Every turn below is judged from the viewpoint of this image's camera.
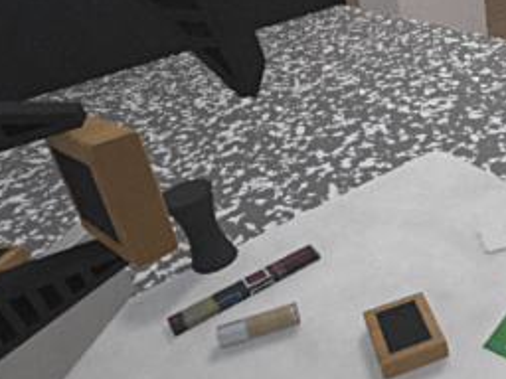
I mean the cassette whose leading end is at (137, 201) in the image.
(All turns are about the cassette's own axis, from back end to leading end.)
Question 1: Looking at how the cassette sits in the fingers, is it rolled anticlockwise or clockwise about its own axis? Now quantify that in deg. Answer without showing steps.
6 degrees clockwise
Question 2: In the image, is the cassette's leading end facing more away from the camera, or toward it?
Toward
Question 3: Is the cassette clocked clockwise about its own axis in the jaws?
Yes
